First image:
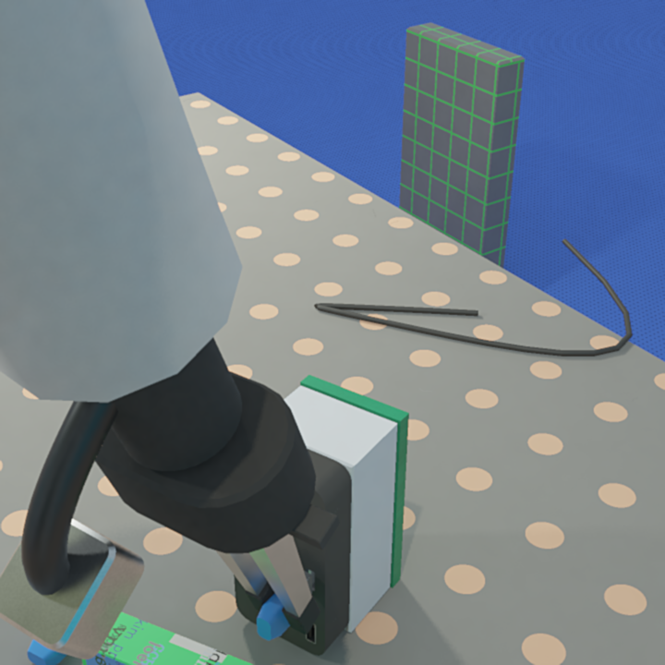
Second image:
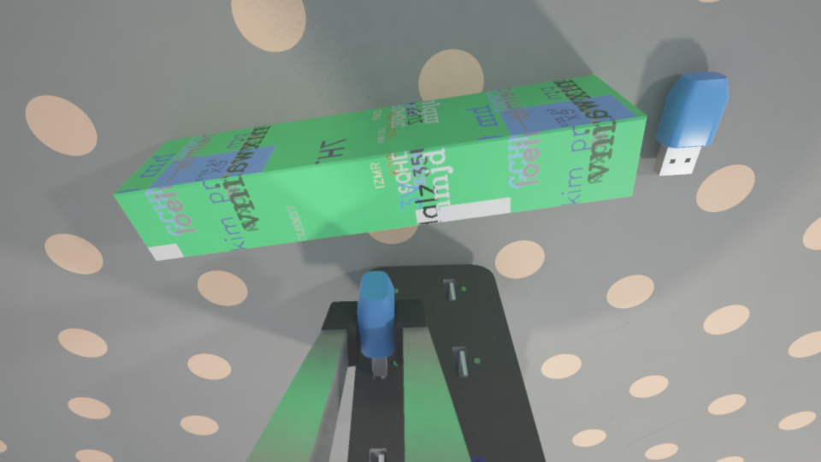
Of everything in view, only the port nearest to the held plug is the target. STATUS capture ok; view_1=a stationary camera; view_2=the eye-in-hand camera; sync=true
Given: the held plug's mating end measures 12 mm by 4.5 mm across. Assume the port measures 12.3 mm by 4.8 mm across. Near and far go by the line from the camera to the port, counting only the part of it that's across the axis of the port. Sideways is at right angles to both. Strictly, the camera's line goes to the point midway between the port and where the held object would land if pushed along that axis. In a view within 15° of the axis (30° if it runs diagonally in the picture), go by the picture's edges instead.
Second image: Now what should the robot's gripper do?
It's lined up and straight, so slide it straight in.
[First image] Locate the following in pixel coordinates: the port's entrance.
(310, 579)
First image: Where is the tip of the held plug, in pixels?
(308, 581)
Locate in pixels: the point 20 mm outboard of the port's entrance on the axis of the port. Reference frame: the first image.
(284, 606)
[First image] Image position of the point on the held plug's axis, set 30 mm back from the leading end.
(269, 623)
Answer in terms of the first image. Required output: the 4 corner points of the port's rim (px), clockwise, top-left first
(305, 568), (314, 572), (314, 591), (306, 587)
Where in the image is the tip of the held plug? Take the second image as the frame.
(380, 361)
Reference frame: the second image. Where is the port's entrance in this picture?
(380, 364)
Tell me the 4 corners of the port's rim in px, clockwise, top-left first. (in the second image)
(374, 349), (388, 348), (387, 379), (372, 380)
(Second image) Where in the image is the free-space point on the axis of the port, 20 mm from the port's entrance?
(377, 323)
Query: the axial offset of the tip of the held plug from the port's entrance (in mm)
1.5 mm
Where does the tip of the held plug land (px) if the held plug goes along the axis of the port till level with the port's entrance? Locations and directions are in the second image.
(380, 364)
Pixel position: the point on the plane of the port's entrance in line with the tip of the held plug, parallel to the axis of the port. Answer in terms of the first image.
(310, 579)
